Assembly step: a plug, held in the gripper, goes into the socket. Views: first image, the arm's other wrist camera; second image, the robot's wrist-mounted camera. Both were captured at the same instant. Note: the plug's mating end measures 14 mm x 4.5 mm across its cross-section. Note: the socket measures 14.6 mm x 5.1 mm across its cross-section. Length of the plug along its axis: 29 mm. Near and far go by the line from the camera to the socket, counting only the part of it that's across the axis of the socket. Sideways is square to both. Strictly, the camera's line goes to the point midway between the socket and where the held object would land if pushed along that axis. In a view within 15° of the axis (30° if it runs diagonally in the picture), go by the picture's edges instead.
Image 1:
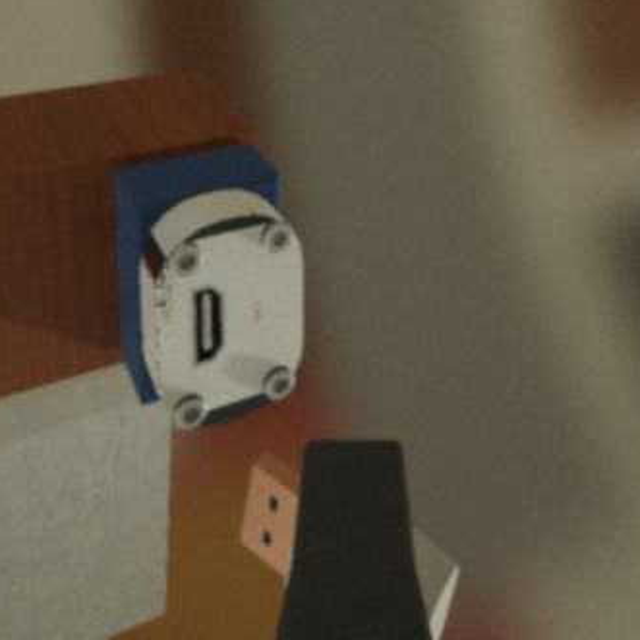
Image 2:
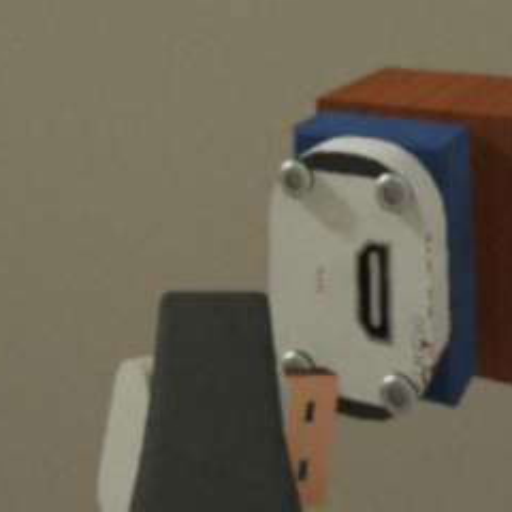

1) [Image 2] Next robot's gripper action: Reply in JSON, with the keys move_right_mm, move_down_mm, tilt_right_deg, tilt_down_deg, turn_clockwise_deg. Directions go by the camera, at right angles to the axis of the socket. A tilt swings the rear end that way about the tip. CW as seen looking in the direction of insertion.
{"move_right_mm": -7.0, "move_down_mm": -1.9, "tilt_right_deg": 31, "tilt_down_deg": 12, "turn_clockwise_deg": -2}
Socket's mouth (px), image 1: (208, 324)
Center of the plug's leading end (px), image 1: (255, 491)
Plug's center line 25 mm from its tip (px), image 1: (411, 606)
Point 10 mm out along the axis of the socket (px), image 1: (226, 355)
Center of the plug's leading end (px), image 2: (322, 431)
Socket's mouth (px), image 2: (373, 290)
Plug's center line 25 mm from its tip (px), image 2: (150, 440)
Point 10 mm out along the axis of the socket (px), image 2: (353, 312)
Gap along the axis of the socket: 42 mm
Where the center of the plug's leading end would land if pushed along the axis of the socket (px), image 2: (414, 310)
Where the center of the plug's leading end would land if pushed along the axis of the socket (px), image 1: (171, 325)
